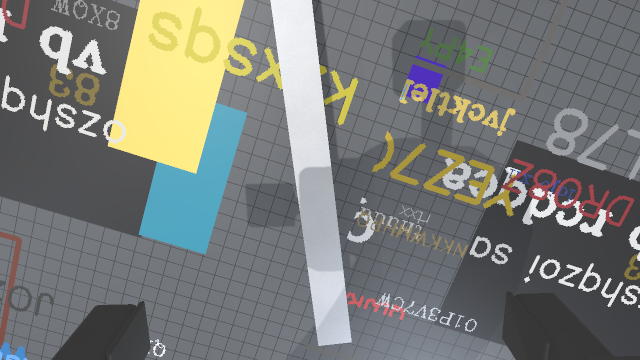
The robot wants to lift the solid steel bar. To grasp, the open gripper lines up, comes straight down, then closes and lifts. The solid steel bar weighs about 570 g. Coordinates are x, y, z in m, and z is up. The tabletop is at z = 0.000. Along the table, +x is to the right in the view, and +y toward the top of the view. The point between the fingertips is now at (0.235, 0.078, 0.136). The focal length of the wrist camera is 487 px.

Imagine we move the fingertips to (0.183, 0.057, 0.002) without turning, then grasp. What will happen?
A finger hits the solid steel bar on the way in.

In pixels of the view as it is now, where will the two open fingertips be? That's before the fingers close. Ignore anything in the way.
(136, 218) and (309, 214)

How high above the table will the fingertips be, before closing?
0.002 m

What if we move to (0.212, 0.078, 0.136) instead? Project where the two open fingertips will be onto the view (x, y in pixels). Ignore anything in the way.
(59, 325) and (416, 315)

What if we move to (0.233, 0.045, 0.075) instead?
(201, 310) and (432, 304)
